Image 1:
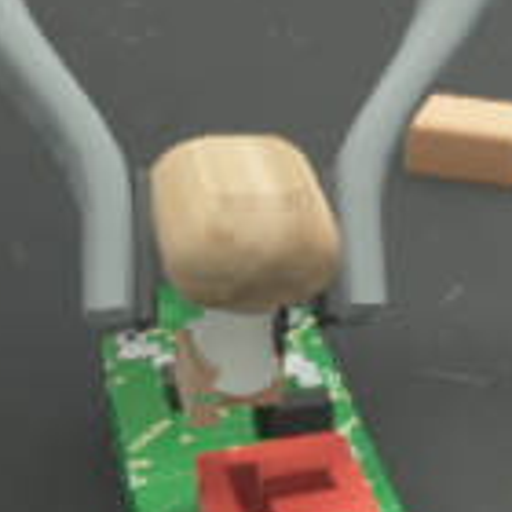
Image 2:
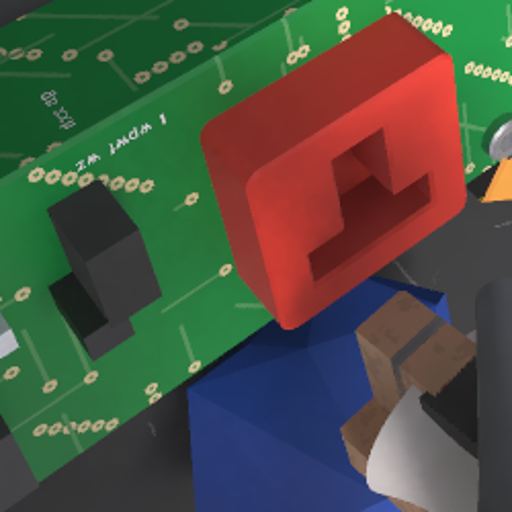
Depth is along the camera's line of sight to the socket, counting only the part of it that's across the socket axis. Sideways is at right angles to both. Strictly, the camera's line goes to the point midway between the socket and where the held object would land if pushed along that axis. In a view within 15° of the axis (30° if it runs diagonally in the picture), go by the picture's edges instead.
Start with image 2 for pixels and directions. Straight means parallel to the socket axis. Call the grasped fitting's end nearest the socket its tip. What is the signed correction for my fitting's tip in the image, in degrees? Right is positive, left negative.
7°
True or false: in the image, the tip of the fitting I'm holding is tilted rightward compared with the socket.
False
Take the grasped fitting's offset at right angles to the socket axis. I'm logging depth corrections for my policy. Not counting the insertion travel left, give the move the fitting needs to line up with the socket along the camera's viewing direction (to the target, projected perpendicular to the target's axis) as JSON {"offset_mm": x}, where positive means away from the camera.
{"offset_mm": -3.6}
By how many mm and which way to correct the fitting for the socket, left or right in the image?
9.5 mm right
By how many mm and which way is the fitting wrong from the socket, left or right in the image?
9.5 mm left
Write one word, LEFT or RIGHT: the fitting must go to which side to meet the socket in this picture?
RIGHT
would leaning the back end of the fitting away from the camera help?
yes
